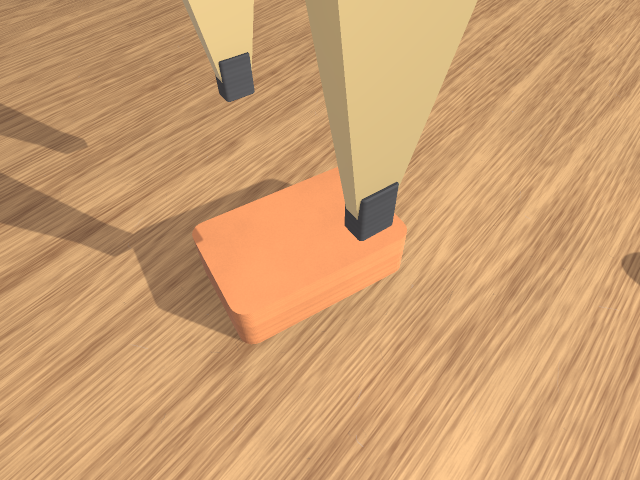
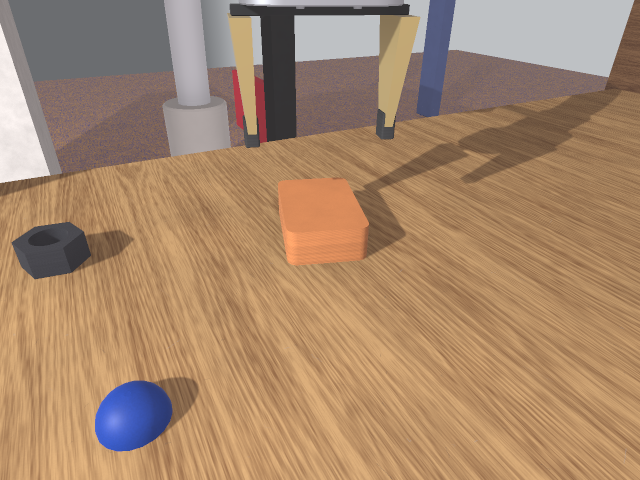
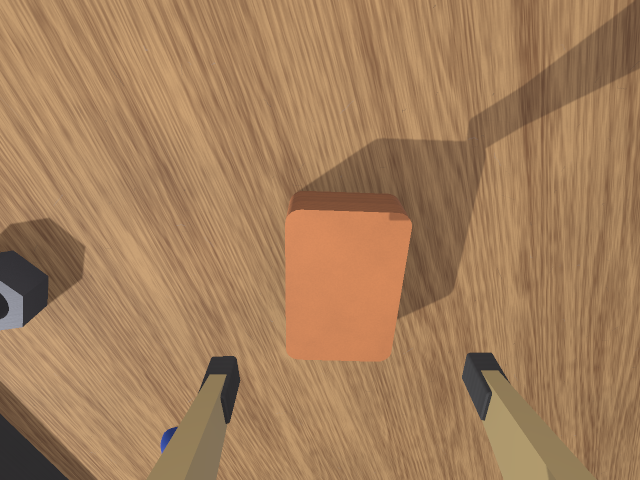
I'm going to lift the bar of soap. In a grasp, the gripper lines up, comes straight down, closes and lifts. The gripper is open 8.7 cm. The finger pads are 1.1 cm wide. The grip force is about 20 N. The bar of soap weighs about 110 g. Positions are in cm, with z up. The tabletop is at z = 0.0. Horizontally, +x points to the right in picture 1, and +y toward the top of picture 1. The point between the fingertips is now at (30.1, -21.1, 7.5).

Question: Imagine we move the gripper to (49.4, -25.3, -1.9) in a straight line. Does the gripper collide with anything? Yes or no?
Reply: Yes
